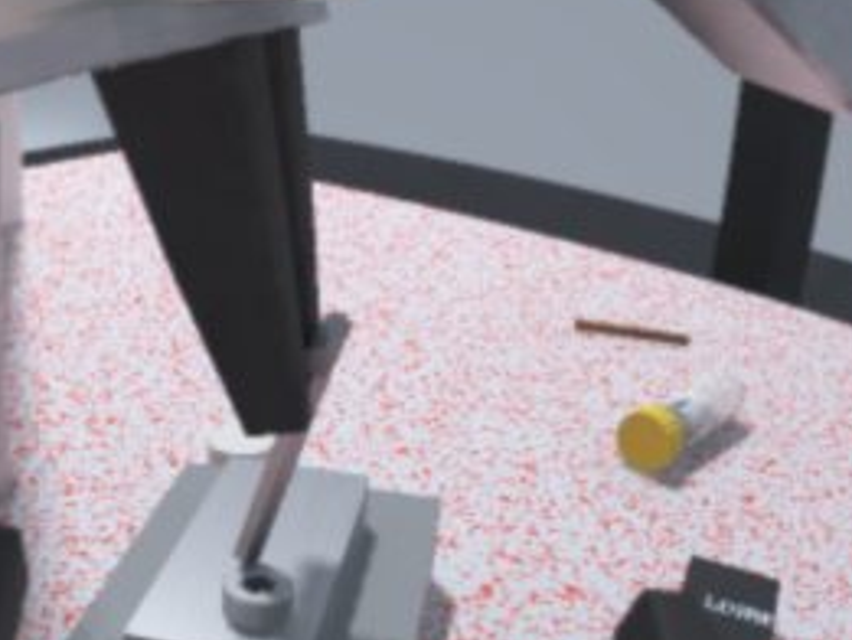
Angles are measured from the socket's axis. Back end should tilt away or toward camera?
away

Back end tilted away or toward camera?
toward

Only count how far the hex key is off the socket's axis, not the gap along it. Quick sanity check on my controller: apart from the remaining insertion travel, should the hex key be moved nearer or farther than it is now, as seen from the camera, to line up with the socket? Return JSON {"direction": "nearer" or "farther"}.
{"direction": "nearer"}

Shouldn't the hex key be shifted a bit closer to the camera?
Yes

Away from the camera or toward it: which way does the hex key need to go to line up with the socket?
toward

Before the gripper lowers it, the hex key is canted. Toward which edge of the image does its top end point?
Right

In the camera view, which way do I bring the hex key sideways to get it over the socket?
To the right

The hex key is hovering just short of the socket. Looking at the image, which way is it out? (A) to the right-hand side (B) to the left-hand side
B

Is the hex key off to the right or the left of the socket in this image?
The left
